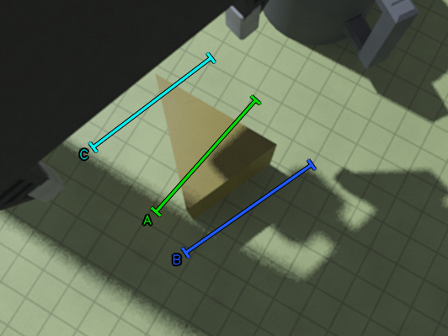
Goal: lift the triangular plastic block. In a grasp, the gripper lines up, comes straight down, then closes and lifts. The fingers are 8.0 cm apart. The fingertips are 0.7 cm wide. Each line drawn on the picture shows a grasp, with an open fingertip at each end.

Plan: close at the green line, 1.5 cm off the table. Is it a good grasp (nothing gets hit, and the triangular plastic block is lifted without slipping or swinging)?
Yes.
